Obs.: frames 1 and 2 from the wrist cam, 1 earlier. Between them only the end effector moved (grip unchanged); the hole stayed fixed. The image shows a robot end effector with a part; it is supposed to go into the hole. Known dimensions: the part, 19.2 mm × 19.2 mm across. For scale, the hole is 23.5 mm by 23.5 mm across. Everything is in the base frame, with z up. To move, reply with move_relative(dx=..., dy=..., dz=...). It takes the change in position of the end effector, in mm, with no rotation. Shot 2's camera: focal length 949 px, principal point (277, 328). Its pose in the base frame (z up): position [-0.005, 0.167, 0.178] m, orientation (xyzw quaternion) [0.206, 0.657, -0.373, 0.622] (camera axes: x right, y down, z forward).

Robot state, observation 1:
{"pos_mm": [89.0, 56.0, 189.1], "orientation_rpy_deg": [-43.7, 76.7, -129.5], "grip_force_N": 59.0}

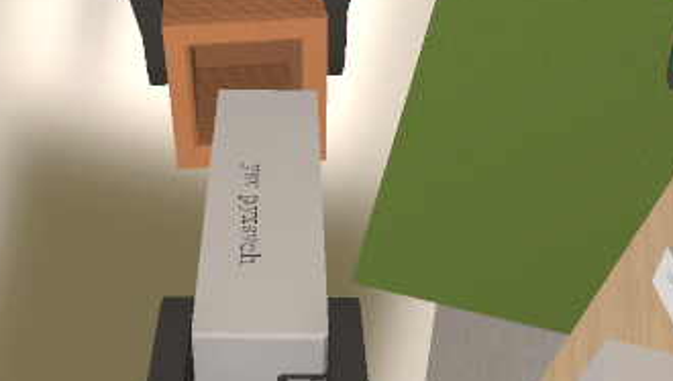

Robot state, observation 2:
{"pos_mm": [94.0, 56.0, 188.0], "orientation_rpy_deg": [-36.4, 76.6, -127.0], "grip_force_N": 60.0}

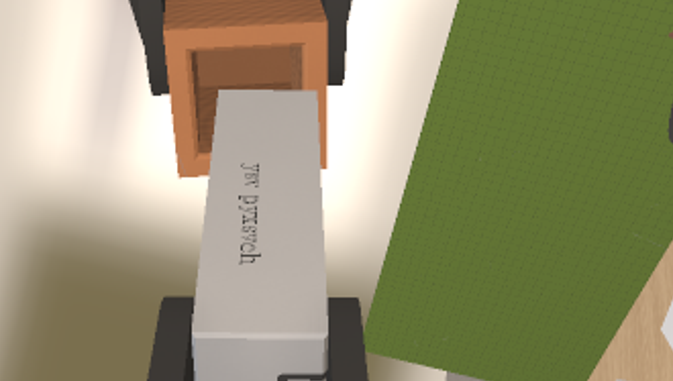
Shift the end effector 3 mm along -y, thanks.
move_relative(dx=0.0, dy=-3.0, dz=0.0)

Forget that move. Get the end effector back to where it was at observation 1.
move_relative(dx=-5.0, dy=0.0, dz=1.1)
